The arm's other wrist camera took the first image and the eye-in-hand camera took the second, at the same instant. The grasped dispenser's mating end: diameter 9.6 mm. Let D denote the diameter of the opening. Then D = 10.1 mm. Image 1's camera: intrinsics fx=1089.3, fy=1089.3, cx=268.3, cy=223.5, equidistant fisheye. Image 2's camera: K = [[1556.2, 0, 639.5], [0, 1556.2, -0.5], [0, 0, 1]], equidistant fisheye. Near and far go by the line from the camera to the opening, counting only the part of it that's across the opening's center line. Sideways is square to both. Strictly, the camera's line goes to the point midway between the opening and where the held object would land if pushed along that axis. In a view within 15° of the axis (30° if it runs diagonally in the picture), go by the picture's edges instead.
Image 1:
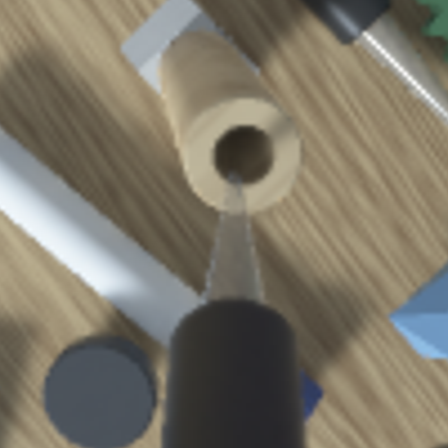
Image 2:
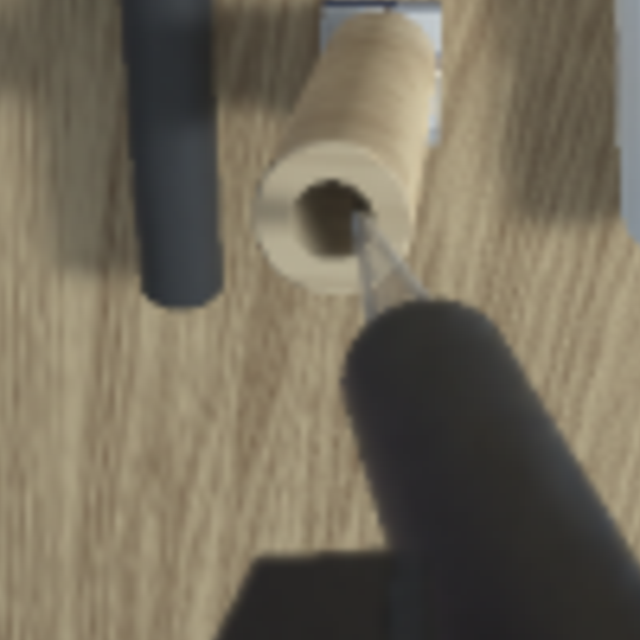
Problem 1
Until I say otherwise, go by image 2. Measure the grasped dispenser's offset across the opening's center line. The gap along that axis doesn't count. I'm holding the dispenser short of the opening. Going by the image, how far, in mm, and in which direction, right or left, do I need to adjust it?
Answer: 3.0 mm, left
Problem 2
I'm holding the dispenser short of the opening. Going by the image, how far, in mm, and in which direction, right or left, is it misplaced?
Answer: 3.0 mm, right
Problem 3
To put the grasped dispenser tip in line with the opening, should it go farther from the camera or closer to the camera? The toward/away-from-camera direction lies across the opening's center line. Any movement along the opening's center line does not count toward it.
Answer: Farther
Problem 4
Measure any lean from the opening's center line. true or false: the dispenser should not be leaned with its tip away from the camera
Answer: true
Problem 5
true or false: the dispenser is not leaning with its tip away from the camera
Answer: false
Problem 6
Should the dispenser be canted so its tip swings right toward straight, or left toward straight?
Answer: Right
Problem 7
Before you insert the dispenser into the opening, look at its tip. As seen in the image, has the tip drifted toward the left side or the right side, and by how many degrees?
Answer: The left side, 11 degrees
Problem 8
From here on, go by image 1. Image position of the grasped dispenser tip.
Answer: (234, 178)
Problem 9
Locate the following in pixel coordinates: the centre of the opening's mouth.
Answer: (243, 155)
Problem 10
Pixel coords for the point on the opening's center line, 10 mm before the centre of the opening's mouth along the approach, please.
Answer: (252, 172)
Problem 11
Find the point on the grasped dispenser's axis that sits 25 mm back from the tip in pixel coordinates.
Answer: (234, 255)
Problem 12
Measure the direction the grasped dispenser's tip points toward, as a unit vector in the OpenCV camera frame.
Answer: [-0.03, -0.46, 0.89]
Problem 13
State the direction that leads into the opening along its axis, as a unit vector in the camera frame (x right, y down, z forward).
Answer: [-0.15, -0.31, 0.94]
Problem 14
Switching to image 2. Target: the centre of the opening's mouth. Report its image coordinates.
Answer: (332, 220)
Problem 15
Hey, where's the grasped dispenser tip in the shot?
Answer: (359, 217)
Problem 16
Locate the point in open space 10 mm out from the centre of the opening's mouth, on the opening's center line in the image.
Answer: (323, 249)
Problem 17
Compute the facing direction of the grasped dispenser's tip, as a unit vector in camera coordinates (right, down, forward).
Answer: [-0.29, -0.16, 0.94]
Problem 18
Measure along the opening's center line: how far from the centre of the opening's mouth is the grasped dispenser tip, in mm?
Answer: 1.6 mm
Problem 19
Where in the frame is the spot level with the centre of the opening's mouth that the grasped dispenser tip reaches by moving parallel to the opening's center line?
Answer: (360, 213)
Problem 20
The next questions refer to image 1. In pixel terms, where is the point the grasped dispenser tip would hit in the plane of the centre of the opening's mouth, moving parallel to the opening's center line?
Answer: (233, 175)
